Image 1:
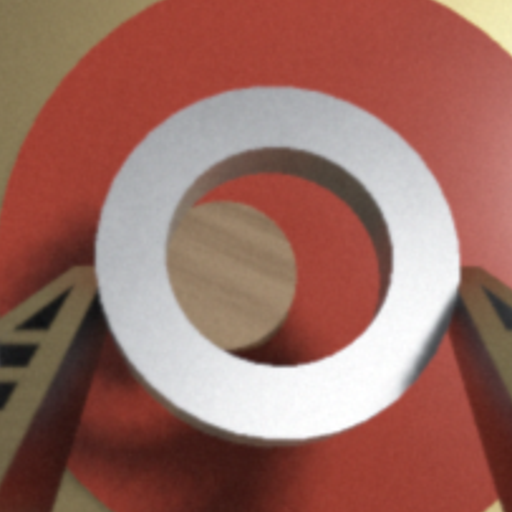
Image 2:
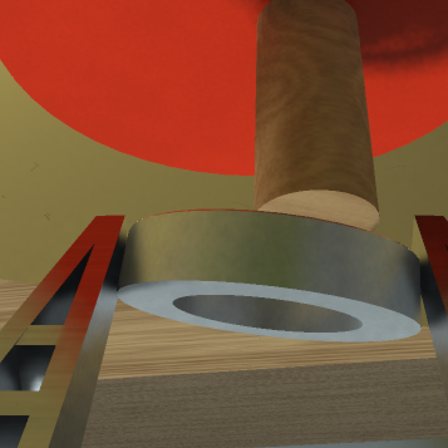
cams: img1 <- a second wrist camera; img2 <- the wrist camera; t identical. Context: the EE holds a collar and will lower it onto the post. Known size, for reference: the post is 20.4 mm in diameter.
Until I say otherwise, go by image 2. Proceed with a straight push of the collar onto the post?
No. Swing the collar's rear end 6° to the right and 12° nearer to the camera, pivoting on its leading end. Move the collar 7.0 mm to the right. Then push it straight on.
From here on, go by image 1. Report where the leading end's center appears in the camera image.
(273, 274)
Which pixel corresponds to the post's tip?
(222, 275)
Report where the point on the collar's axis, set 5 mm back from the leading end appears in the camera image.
(277, 263)
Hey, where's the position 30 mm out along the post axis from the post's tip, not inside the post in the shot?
(207, 253)
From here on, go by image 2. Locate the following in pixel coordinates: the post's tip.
(316, 221)
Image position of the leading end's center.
(273, 252)
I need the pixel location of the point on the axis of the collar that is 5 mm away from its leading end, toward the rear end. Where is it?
(269, 285)
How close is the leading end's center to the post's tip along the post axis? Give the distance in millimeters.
5.2 mm
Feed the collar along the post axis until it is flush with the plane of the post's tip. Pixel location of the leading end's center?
(273, 220)
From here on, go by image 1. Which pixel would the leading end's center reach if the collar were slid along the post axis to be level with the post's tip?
(273, 277)
